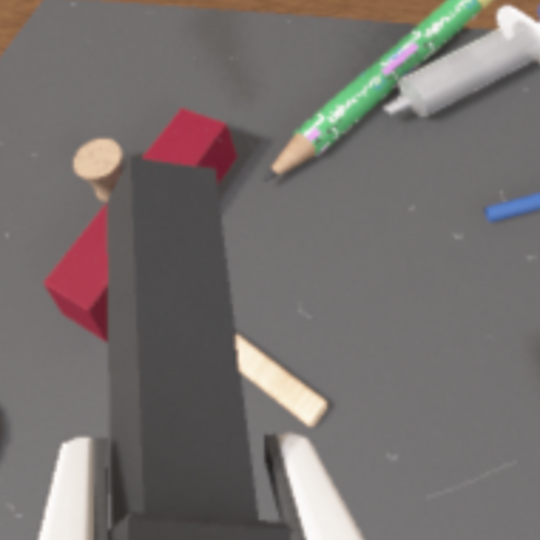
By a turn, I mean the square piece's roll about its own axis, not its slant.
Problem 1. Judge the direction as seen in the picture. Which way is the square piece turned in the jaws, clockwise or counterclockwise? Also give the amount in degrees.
clockwise, 16°
